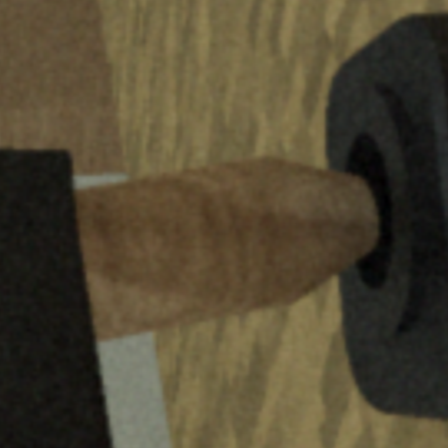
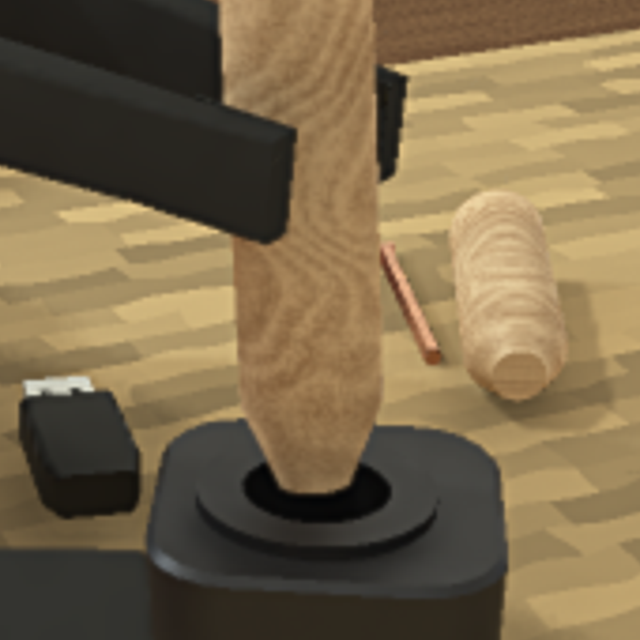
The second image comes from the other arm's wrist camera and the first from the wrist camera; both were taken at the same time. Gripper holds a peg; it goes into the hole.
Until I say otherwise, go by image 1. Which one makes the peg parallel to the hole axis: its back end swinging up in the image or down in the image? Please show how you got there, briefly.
Tip at (361, 213)
30 mm back along its center line: (132, 256)
If it were straight, that would be at (124, 227)
The difference has a component of 29.2 px down in the image
At about 8.11 px/mm, that's 29.2 / 8.11 = 3.6 mm
Its back end leans asin(3.6 / 30) = 7° that way, so its tip points up in the image
Answer: Up
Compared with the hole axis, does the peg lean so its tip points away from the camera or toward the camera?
Away
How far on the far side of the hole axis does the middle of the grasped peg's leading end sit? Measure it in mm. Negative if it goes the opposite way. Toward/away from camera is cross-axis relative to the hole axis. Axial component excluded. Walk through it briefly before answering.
Image 1: tip at (361, 213), hole at (367, 210)
Image 2: tip at (314, 481), hole at (316, 488)
Let g be the gap along the axis, d the offset away from image 1's camera, and s the offset downward in image 1
s ≈ 0.3 mm
In image 1 it looks 0.8 mm out along the axis: 0.96 g + 0.29 d = 0.8
In image 2 it looks -0.3 mm across the axis (right is positive): 1.0 d + 0.09 s = -0.3
Solving: g = 0.9 mm, d = -0.3 mm
Answer: -0.3
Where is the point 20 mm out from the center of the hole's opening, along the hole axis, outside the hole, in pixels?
(210, 220)
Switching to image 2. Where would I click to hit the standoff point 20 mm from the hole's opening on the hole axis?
(323, 351)
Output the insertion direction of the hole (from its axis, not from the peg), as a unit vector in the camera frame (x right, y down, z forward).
[0.02, 0.87, 0.50]
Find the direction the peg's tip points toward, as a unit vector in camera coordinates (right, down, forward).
[0.08, 0.93, 0.37]
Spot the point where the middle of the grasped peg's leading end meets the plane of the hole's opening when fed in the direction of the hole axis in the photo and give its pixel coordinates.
(314, 486)
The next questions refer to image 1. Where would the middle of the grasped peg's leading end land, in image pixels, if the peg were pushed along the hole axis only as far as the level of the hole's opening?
(368, 212)
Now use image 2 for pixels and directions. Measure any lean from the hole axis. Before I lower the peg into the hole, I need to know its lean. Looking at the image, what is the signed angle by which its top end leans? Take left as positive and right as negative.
5°
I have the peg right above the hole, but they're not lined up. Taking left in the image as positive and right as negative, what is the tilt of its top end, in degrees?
5°
